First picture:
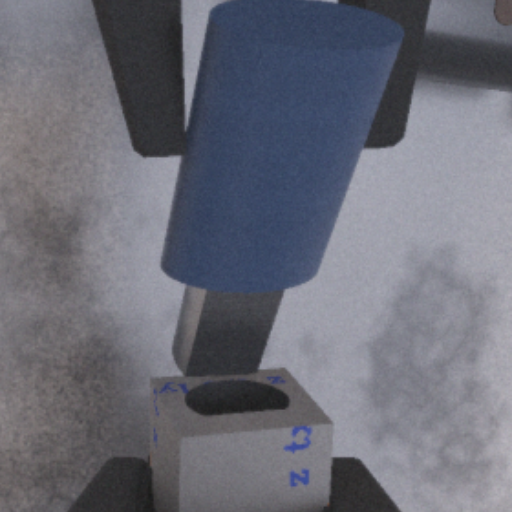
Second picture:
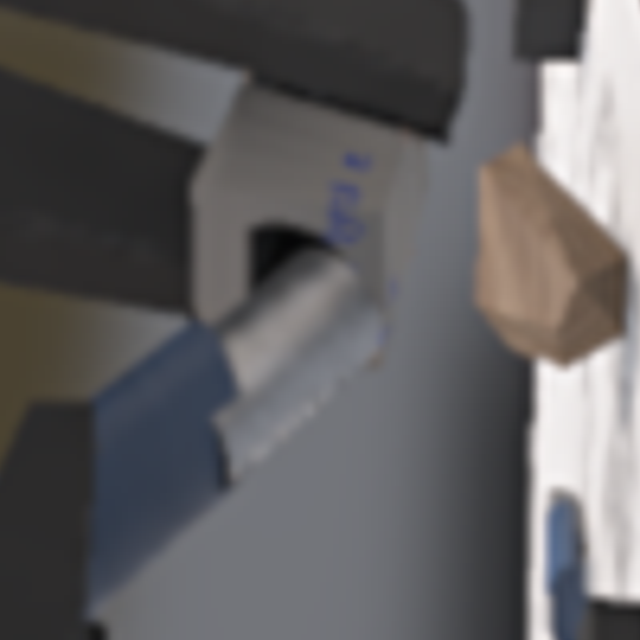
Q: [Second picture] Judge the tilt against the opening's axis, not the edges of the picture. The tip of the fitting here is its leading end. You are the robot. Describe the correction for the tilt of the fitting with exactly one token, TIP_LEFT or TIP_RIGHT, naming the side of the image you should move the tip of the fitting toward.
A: TIP_LEFT
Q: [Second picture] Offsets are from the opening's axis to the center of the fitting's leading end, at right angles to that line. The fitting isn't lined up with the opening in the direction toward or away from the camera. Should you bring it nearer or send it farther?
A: Farther
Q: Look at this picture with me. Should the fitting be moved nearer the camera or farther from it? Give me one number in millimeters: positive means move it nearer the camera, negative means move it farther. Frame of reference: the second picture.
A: -2.5 mm
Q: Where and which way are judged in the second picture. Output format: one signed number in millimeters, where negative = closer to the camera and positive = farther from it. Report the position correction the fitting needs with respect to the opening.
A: 2.5
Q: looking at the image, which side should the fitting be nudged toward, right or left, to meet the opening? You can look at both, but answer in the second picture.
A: left
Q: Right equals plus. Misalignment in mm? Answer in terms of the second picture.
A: 4.6 mm
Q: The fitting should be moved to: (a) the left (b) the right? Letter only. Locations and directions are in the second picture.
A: a
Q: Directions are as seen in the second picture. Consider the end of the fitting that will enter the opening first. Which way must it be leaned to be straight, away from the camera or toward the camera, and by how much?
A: Away from the camera, 11°
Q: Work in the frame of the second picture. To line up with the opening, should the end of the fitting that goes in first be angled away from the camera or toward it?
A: away
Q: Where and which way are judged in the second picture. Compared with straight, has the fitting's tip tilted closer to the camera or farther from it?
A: Closer to the camera.
